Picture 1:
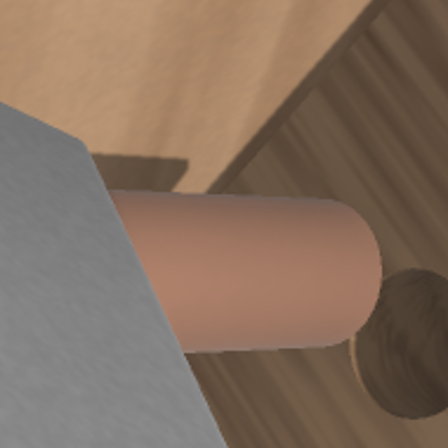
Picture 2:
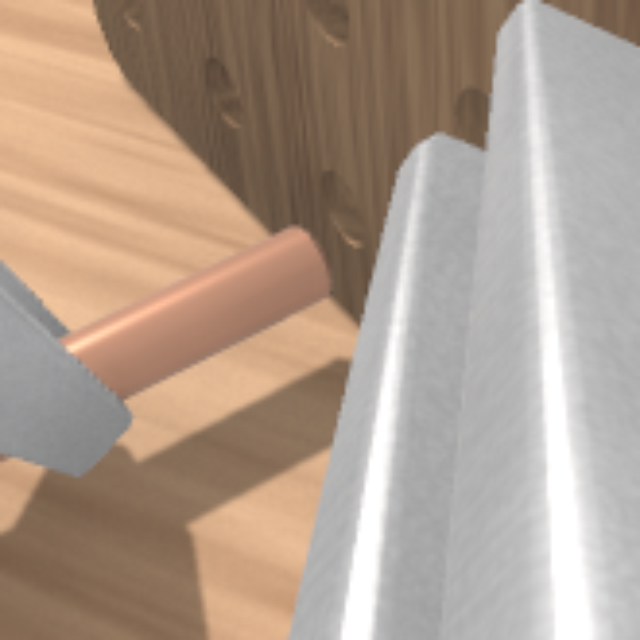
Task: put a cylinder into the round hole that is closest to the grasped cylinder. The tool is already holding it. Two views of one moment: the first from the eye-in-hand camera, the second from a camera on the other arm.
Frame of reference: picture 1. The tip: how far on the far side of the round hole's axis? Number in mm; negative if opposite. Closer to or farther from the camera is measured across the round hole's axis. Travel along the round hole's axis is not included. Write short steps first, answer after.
Picture 1: tip at (327, 273), round hole at (412, 343)
Picture 2: tip at (314, 259), round hole at (343, 208)
Let g be the gap along the axis, d the offset away from picture 1's camera, and s the offset downward in picture 1
s ≈ -4.4 mm
In picture 1 it looks 4.9 mm out along the axis: 0.55 g + 0.83 d + 0.03 s = 4.9
In picture 2 it looks 5.3 mm out along the axis: 0.93 g - 0.04 d - 0.37 s = 5.3
Solving: g = 4.1 mm, d = 3.4 mm
=> 3.4

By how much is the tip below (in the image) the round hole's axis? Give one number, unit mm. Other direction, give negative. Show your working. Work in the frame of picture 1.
Tip at (327, 273), round hole at (412, 343)
Gap along the axis ≈ 4.1 mm
Pushed straight in, it lands at (366, 273)
Its miss has a component of 71.8 px up in the image
Scale that way ≈ 16.23 px/mm
Offset = 71.8 / 16.23 = 4.4 mm
=> -4.4
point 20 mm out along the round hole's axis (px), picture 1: (204, 353)
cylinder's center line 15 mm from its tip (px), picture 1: (167, 273)
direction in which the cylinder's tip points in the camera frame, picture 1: [0.72, -0.06, 0.69]
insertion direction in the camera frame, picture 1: [0.72, -0.06, 0.69]
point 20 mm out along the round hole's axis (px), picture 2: (185, 284)
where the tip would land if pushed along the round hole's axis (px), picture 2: (345, 244)

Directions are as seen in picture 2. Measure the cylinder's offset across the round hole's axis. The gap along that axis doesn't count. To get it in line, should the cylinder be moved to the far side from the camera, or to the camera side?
To the camera side, 4.1 mm.

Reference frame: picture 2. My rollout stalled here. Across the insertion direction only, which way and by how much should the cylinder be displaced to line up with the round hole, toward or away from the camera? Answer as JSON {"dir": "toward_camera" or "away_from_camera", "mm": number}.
{"dir": "toward_camera", "mm": 4.1}
